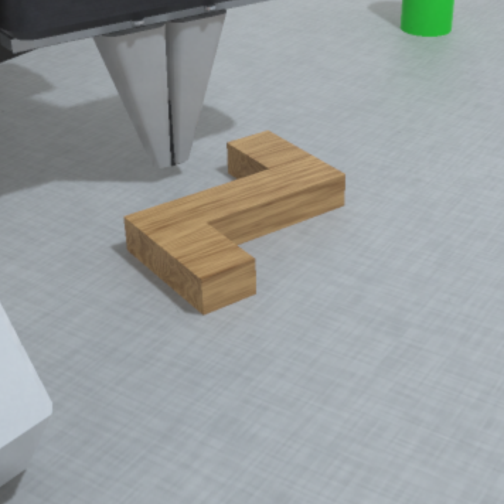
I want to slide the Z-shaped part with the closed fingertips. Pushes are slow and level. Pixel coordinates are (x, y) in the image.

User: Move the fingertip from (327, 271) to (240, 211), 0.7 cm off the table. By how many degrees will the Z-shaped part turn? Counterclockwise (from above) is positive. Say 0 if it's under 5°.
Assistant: 0
